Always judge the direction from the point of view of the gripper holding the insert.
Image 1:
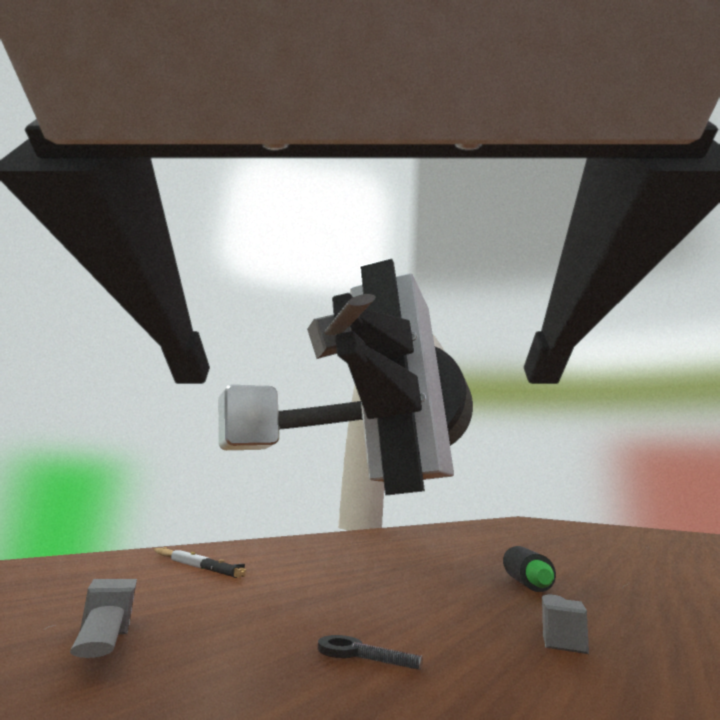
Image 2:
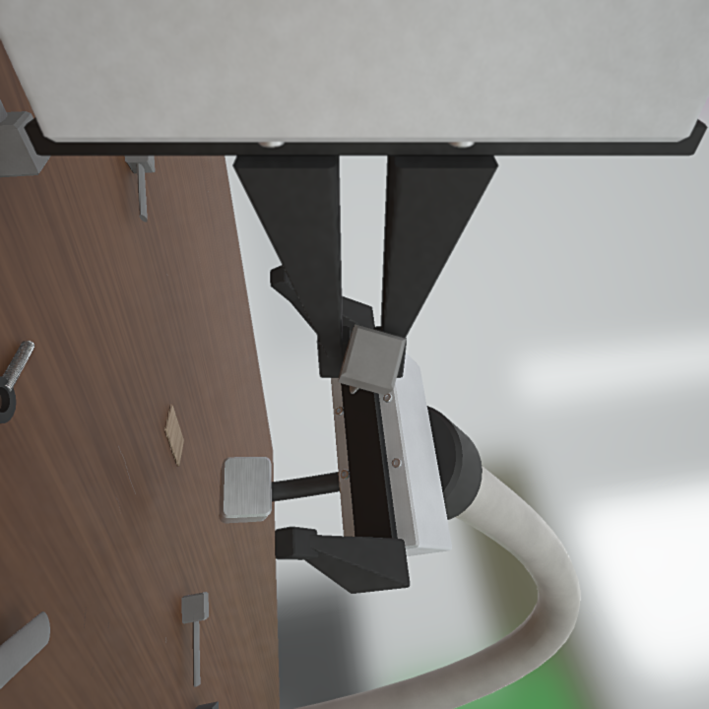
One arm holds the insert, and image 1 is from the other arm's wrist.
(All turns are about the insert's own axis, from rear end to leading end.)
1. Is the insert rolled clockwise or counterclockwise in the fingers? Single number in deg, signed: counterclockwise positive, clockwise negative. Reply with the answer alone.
-14.9

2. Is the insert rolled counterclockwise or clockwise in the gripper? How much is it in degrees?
14.9° clockwise

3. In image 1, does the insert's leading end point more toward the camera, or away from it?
toward
